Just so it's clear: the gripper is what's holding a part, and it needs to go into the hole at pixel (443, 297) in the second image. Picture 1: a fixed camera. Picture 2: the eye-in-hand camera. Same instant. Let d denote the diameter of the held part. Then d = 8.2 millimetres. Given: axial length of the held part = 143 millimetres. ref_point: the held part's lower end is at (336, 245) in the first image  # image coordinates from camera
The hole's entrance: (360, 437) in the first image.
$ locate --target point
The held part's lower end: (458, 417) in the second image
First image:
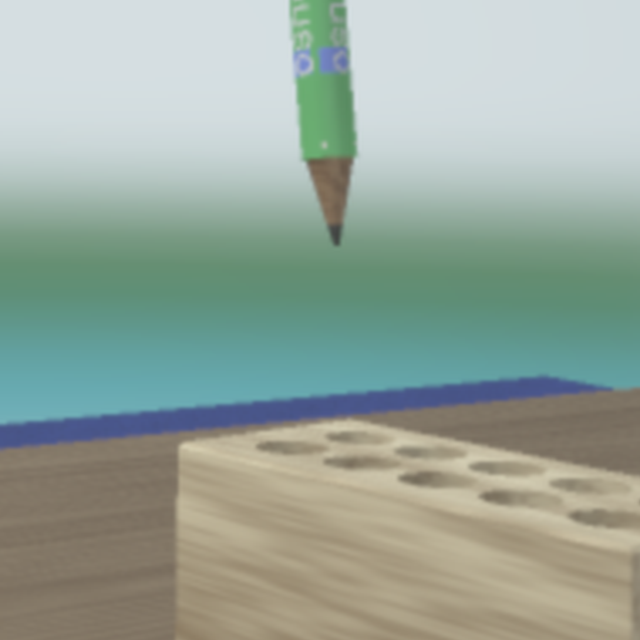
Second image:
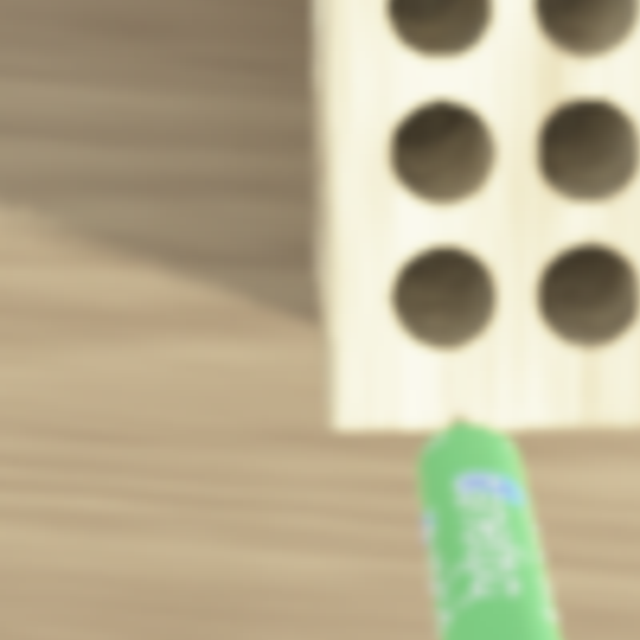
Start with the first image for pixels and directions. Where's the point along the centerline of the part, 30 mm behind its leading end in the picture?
(320, 40)
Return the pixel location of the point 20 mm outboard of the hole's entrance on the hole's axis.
(362, 297)
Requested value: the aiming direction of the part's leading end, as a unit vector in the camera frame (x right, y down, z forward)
[0.07, 0.99, -0.09]
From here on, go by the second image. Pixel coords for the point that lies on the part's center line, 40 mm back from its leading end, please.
(491, 598)
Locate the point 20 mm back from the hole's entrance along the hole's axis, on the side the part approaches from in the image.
(457, 336)
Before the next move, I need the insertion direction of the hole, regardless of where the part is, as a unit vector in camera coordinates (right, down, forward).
[0.09, -0.20, 0.98]
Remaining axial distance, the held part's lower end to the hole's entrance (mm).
27 mm
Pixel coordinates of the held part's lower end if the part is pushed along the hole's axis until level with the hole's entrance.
(440, 358)
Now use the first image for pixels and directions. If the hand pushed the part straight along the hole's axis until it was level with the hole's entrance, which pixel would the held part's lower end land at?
(333, 431)
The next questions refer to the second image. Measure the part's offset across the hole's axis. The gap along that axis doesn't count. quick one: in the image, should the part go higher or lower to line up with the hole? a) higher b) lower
a
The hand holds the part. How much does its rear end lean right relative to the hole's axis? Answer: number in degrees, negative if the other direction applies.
0
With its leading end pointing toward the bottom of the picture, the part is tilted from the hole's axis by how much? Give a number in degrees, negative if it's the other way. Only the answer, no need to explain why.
-8
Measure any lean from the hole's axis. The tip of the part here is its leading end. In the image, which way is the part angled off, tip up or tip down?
Tip up
